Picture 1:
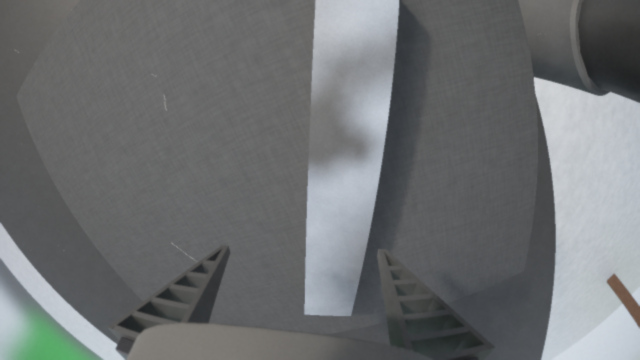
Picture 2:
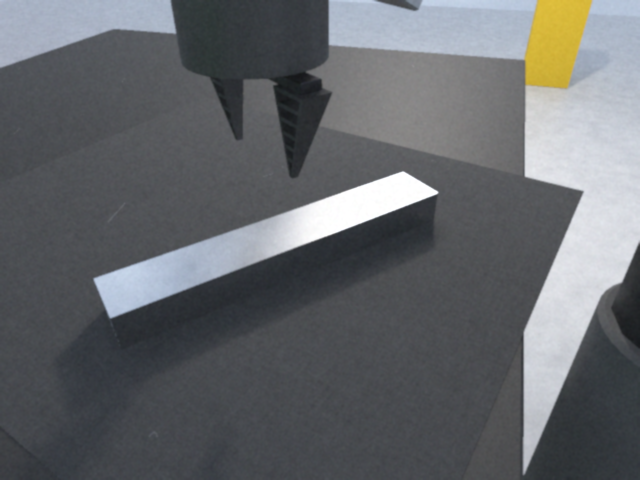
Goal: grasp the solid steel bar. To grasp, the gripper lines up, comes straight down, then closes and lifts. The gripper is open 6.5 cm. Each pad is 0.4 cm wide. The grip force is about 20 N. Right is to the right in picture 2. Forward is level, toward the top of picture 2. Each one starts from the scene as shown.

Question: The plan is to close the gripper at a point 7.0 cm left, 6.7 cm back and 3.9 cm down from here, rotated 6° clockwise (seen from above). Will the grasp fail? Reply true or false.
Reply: true

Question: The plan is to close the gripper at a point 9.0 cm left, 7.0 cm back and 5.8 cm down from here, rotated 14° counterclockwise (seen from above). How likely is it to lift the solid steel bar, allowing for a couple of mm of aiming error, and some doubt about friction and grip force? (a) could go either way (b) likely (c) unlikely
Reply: c

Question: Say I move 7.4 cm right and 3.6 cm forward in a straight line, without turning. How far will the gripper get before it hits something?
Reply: All the way

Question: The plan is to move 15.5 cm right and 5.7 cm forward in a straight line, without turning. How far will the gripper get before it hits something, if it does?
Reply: All the way

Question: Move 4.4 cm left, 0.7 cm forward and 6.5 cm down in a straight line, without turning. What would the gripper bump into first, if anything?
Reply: The solid steel bar
